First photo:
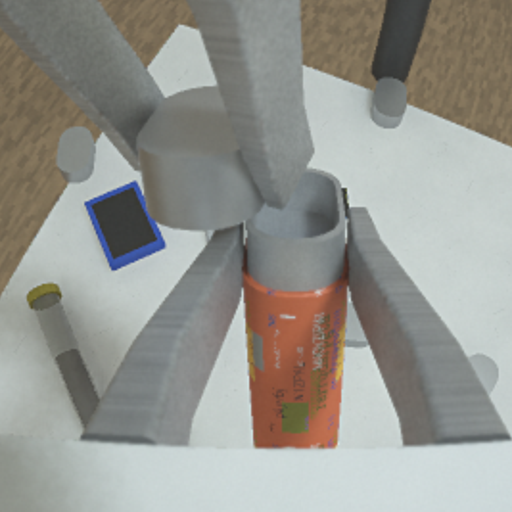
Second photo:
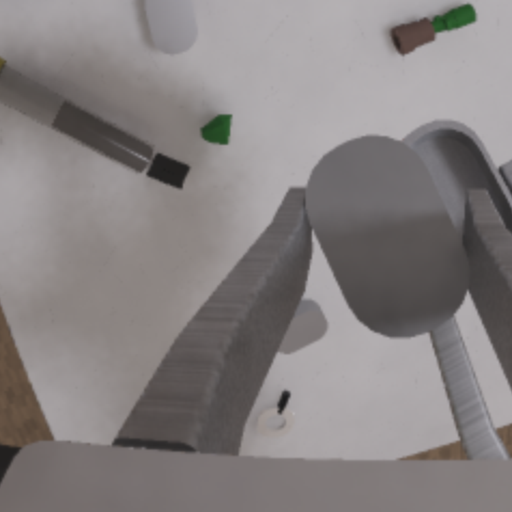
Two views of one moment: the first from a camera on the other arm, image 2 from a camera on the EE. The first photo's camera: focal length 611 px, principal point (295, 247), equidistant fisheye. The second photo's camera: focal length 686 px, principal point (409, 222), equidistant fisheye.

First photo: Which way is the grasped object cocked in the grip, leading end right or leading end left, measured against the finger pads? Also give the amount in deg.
0°
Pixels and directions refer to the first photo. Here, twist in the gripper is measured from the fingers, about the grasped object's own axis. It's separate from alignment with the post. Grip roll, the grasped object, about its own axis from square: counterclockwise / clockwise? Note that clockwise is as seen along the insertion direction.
Counterclockwise
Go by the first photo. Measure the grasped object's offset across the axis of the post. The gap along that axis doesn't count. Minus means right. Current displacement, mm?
22.9 mm
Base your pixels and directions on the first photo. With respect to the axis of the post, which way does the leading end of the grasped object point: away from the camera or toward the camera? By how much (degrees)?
2° away
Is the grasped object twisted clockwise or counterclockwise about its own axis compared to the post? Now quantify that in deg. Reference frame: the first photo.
4° clockwise
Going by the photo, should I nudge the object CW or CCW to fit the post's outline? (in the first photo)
Nudge it 4° CCW.
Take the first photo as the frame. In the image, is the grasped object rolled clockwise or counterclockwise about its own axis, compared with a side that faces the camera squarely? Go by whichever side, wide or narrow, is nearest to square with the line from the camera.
Clockwise
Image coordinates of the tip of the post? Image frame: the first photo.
(295, 201)
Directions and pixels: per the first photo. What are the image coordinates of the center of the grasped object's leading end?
(212, 182)
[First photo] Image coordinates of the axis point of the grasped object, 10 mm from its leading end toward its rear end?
(210, 150)
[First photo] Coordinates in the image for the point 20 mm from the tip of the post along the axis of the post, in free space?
(295, 134)
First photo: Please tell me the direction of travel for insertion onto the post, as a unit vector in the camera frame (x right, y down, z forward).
[0.00, 0.85, 0.53]
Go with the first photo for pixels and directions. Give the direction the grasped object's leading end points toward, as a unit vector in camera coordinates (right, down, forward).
[0.01, 0.83, 0.56]
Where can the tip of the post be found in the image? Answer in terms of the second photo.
(459, 196)
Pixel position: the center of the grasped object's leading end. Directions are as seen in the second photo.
(387, 236)
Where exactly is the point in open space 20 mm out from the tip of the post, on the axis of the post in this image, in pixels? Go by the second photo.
(467, 190)
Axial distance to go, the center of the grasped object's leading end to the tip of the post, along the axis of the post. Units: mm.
6.0 mm
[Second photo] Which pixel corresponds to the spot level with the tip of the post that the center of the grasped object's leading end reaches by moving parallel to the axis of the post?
(387, 237)
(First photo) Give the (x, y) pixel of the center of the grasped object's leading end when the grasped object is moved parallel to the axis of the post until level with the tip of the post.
(214, 202)
